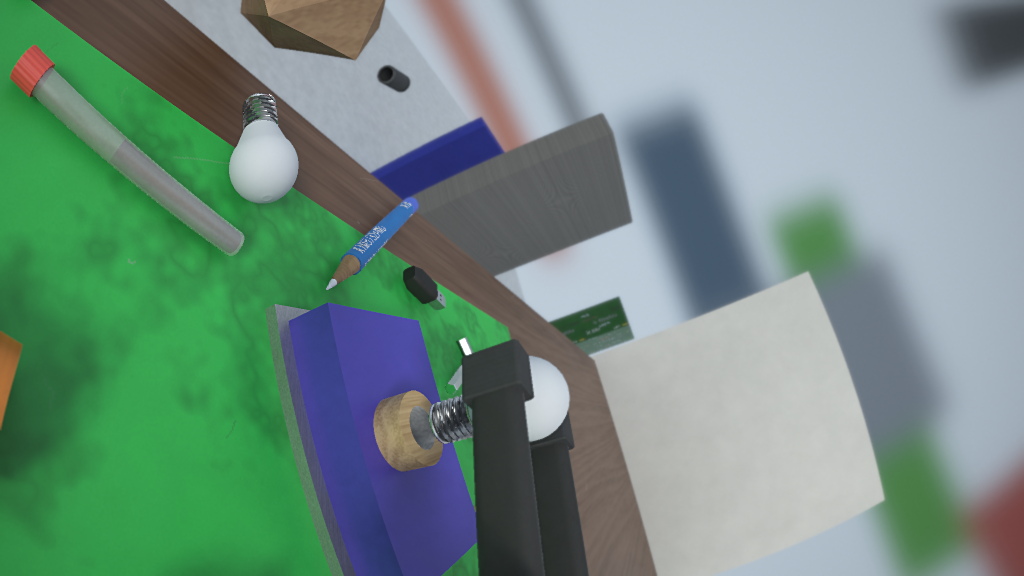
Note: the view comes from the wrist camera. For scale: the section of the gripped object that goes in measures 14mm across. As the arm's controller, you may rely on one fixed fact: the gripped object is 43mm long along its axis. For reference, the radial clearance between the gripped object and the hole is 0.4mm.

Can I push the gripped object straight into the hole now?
Yes. It's lined up and straight, so guide it straight in.

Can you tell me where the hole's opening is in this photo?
(422, 427)

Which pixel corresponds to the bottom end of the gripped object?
(439, 423)

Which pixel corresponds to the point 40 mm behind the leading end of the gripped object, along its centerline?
(557, 388)

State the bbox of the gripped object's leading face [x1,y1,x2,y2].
[428, 403, 450, 444]

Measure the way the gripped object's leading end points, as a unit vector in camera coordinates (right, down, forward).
[-0.91, 0.35, 0.22]

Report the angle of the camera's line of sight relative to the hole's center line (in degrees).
60°

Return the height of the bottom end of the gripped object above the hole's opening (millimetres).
6.5 mm

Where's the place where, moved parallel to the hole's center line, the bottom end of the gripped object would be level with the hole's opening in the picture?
(422, 428)

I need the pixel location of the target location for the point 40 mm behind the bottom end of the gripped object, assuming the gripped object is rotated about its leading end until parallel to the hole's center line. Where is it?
(557, 388)
